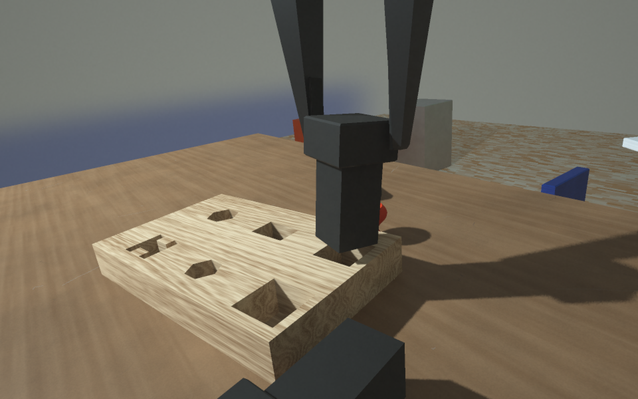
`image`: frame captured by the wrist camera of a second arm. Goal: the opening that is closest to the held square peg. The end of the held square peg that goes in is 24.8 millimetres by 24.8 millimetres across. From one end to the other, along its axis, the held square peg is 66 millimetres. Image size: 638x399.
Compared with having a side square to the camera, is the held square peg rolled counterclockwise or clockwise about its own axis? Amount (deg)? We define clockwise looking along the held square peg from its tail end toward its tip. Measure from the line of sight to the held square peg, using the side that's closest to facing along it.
counterclockwise, 34°
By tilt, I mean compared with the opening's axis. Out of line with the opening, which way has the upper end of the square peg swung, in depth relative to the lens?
Away from the lens
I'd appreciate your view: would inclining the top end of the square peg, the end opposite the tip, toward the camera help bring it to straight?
Yes
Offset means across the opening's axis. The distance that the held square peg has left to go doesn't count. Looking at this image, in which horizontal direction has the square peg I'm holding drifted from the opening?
To the right.
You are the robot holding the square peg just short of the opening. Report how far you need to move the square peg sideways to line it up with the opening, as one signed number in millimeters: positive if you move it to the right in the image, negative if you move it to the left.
-1 mm
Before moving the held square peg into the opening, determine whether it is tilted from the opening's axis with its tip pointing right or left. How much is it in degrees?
left, 6°
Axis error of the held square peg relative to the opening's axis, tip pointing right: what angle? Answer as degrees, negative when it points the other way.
-6
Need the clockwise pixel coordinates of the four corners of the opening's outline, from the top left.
(312, 254), (339, 237), (375, 246), (349, 266)
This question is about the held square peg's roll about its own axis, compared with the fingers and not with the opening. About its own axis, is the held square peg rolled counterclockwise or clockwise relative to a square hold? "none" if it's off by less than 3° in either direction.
clockwise
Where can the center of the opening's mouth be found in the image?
(344, 250)
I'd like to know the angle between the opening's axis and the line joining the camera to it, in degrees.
62°
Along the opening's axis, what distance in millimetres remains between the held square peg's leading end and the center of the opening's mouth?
6 mm
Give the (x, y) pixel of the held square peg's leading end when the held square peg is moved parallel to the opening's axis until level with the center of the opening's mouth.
(346, 249)
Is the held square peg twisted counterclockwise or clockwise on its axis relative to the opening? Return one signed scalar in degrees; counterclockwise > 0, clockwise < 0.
-20
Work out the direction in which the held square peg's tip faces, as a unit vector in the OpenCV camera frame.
[-0.01, 0.95, 0.32]
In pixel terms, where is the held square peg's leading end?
(346, 239)
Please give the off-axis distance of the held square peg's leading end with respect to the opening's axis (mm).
2 mm
